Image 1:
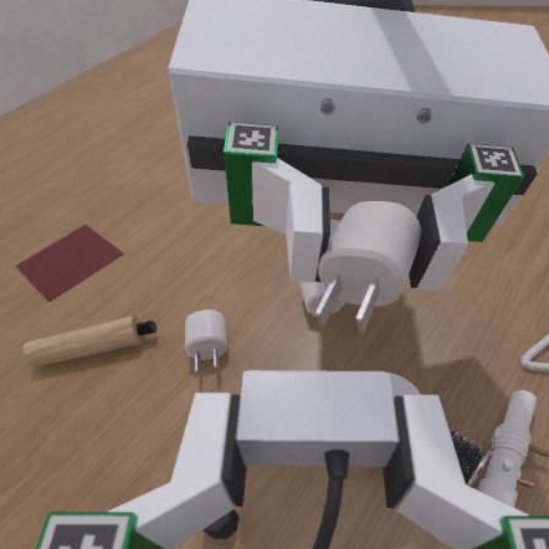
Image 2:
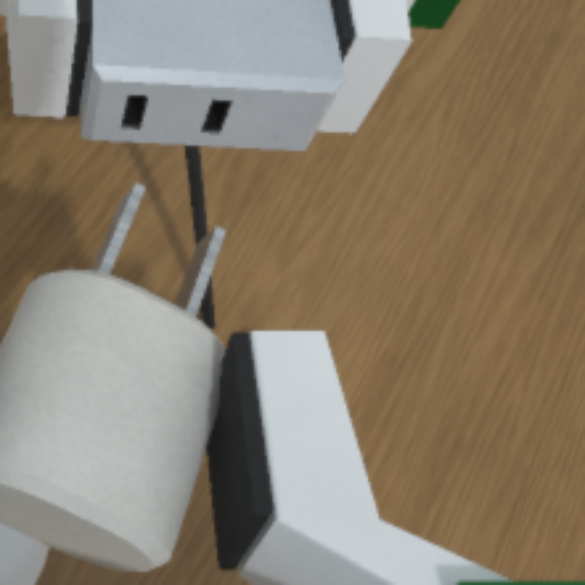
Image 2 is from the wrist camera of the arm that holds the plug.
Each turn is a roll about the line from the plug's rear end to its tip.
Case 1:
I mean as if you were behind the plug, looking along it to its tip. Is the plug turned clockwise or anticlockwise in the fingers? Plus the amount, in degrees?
Clockwise, 19°
